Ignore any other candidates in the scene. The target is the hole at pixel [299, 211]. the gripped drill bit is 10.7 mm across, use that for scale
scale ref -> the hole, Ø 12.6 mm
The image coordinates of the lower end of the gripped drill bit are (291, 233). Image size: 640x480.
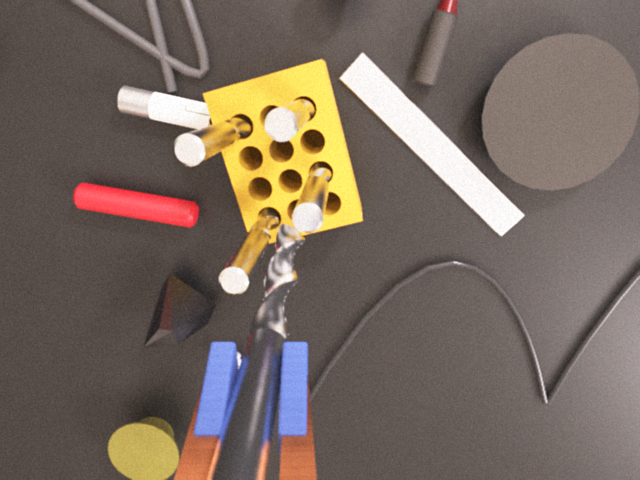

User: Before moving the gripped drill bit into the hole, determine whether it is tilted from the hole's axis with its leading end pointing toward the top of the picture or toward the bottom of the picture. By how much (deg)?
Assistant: 10° up
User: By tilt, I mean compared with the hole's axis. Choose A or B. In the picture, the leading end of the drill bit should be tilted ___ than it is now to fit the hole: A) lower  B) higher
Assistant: A
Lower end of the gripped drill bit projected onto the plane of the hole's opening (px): (307, 191)
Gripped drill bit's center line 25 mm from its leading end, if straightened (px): (283, 255)
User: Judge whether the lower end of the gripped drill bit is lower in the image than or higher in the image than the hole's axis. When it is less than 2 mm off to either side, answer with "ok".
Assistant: Higher
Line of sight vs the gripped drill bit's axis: 28°
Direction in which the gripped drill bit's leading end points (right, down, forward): [0.05, -0.47, 0.88]
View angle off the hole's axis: 16°
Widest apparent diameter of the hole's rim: 24 px
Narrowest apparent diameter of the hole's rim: 23 px
